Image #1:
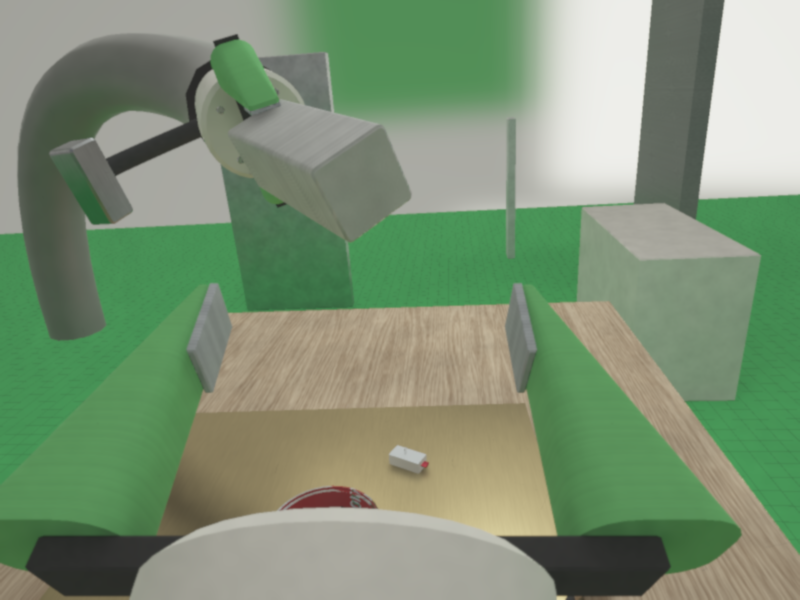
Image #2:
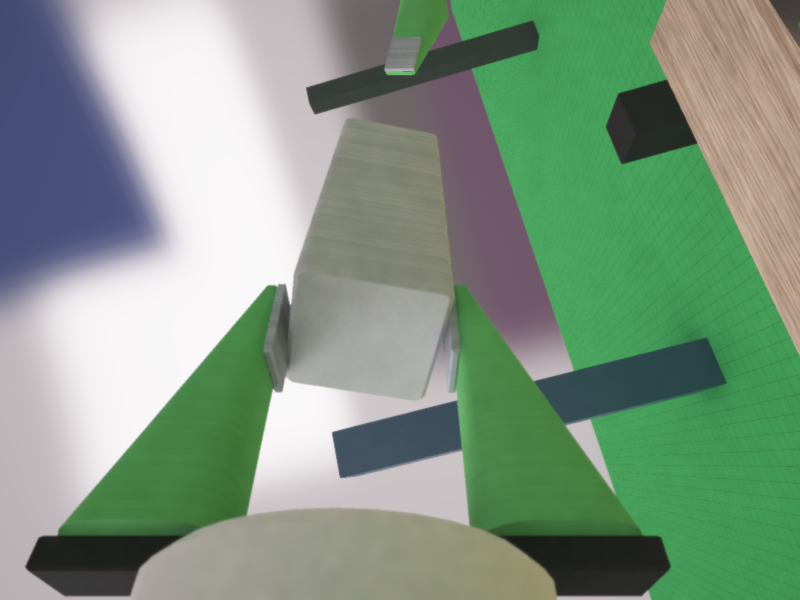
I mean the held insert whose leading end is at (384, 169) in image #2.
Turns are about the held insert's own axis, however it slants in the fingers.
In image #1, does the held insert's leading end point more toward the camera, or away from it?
toward
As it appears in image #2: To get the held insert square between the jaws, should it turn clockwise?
no
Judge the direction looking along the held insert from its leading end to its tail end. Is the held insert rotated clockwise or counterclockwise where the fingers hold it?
counterclockwise
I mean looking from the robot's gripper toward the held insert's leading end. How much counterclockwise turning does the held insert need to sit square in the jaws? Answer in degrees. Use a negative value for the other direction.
11
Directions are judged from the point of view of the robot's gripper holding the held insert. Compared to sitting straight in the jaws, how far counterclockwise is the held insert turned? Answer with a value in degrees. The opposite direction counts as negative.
-11
